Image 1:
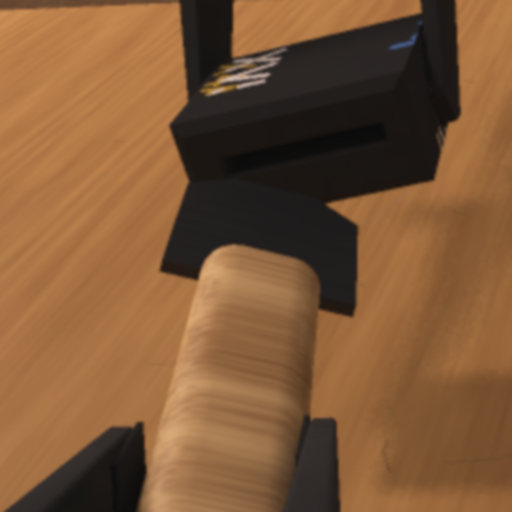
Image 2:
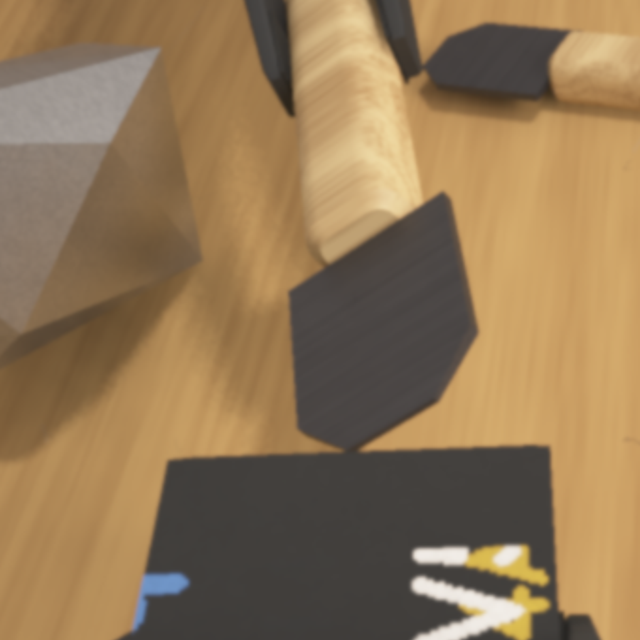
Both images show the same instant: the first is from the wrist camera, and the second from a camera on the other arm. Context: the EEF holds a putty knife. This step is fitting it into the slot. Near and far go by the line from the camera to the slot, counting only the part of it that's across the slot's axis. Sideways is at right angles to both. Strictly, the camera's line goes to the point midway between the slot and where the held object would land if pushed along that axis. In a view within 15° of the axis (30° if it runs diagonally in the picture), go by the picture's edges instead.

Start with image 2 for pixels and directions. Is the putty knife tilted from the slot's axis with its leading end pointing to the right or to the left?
right

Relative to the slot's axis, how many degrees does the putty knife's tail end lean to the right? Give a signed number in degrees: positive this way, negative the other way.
-8

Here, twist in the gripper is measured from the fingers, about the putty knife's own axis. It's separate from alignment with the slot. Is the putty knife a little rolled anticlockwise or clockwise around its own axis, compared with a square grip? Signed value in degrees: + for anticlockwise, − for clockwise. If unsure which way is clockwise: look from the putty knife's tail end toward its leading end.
-18

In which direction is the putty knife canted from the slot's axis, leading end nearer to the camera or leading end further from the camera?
nearer

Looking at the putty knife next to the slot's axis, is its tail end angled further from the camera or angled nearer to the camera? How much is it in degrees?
further, 3°

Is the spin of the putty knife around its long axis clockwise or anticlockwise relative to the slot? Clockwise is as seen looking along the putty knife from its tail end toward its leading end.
clockwise

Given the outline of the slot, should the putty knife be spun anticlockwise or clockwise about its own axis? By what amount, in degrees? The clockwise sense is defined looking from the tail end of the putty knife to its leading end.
anticlockwise, 31°

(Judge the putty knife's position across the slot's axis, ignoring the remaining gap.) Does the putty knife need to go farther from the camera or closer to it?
Closer to the camera, by 1.5 mm.

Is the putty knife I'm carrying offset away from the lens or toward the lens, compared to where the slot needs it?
It's offset away from the lens.
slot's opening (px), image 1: (303, 150)
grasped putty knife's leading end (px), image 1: (275, 190)
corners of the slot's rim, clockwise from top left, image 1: (222, 159), (381, 123), (386, 140), (228, 175)
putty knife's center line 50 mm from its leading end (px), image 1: (250, 337)
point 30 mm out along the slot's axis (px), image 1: (266, 221)
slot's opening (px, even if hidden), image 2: (358, 490)
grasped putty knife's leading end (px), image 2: (392, 426)
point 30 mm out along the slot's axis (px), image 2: (371, 313)
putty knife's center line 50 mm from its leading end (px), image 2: (360, 187)
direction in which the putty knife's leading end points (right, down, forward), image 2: [0.17, 0.71, -0.68]
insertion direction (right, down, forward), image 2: [0.03, 0.74, -0.67]
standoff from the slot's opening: 11.6 mm
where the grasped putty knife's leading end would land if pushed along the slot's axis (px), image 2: (388, 500)
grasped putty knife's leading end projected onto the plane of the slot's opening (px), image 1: (289, 164)

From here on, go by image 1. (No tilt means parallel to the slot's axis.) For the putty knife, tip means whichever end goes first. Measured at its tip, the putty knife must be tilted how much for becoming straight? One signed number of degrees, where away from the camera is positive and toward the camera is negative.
-4°

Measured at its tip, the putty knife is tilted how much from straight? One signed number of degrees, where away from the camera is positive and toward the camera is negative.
+4°
